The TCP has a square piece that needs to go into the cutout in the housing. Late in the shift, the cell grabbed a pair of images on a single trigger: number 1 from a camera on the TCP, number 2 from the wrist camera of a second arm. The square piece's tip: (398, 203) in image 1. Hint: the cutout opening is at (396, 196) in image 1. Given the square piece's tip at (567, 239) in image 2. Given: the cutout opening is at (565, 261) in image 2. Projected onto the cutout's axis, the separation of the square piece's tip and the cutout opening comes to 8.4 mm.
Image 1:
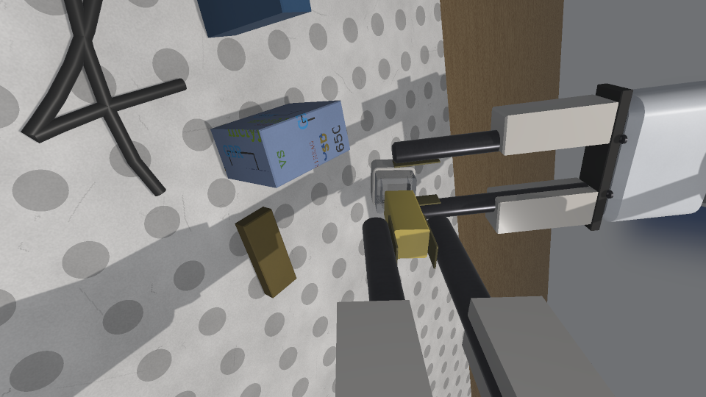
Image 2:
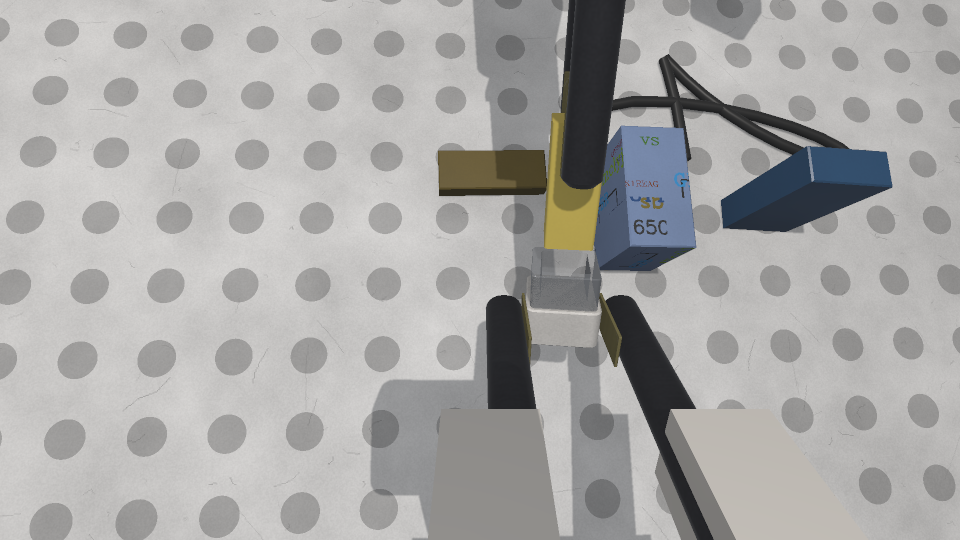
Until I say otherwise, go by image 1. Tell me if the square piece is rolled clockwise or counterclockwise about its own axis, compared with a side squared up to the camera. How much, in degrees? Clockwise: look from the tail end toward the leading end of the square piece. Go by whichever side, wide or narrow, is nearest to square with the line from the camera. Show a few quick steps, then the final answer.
Across its leading end, its midline runs from (384, 203) to (412, 202)
Square to the camera, that would run from (384, 207) to (412, 199)
So it's rolled about 18° clockwise
Answer: clockwise, 18°
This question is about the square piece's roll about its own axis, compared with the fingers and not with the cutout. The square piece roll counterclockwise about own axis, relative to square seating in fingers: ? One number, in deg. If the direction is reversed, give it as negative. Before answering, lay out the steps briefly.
Across its leading end, its midline runs from (384, 203) to (412, 202)
Square in the fingers, that would run from (384, 203) to (412, 202)
So it's rolled about 0°
Answer: 0
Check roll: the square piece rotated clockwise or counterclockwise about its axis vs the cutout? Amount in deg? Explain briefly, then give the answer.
Across its leading end, its midline runs from (384, 203) to (412, 202)
Matched to the cutout, that would run from (384, 203) to (412, 202)
So it's rolled about 0°
Answer: 0°
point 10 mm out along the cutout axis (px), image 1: (398, 204)
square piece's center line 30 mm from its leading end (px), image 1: (407, 233)
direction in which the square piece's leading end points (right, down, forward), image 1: [-0.03, -0.46, 0.89]
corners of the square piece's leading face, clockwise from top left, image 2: (543, 229), (589, 231), (593, 250), (544, 248)
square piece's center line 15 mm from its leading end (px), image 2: (571, 196)
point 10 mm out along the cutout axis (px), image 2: (567, 235)
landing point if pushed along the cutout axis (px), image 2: (565, 261)
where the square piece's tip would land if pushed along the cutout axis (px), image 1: (396, 196)
